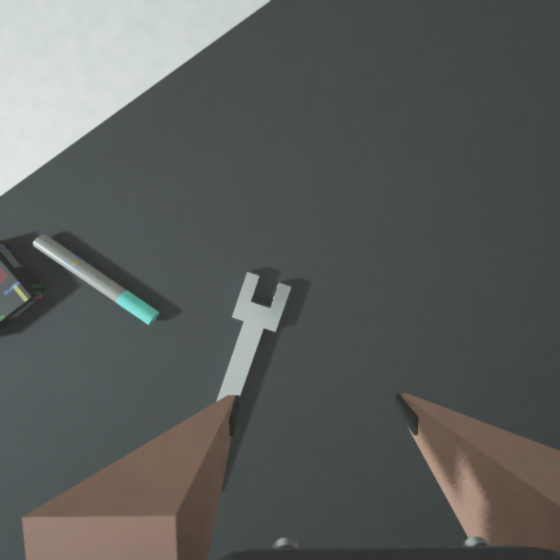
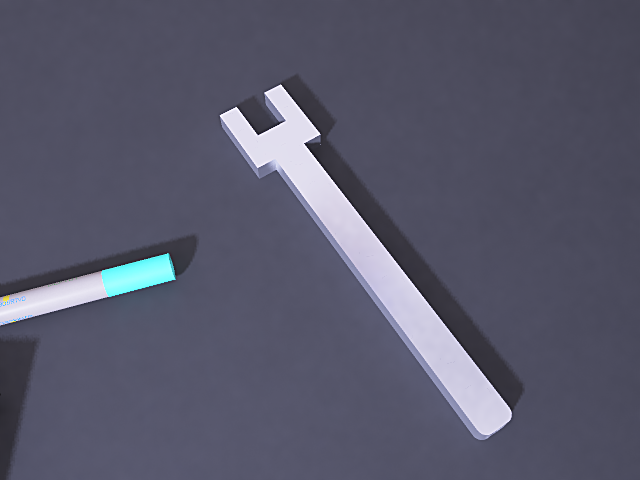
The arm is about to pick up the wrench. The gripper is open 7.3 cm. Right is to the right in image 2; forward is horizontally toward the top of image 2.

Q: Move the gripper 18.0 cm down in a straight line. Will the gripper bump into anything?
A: Yes
